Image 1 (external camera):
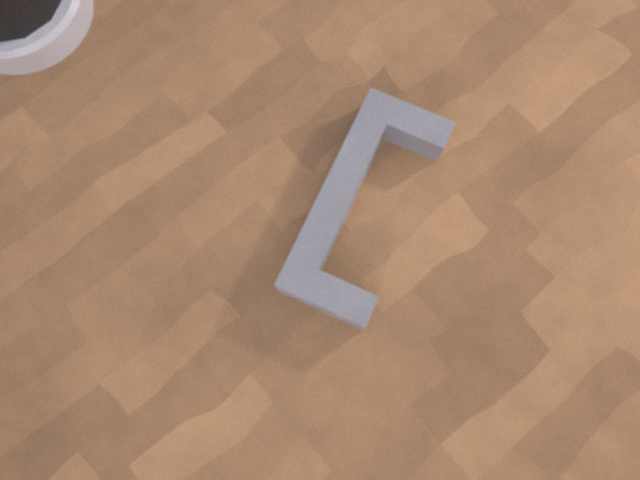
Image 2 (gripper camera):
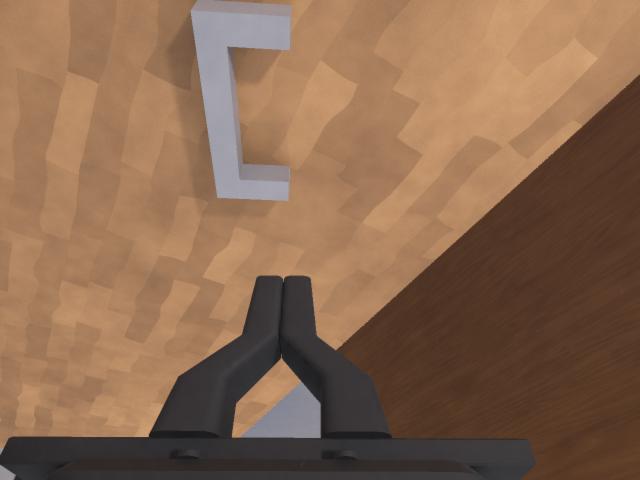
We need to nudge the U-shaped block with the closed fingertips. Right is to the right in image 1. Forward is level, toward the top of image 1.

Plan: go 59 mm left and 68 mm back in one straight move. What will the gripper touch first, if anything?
Nothing
